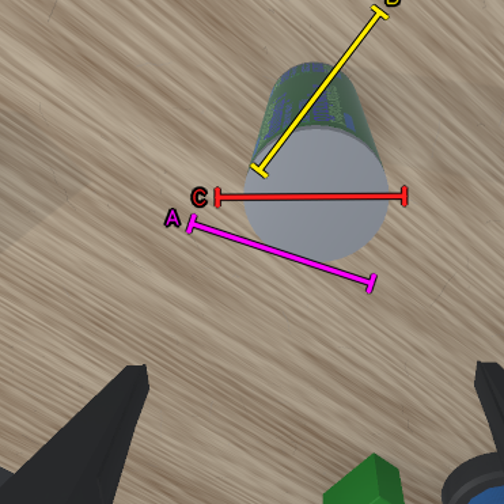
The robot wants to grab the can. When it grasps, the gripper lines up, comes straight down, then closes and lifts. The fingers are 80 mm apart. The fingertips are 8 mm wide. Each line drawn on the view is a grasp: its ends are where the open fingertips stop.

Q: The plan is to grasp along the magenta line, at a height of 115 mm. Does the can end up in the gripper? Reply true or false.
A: false
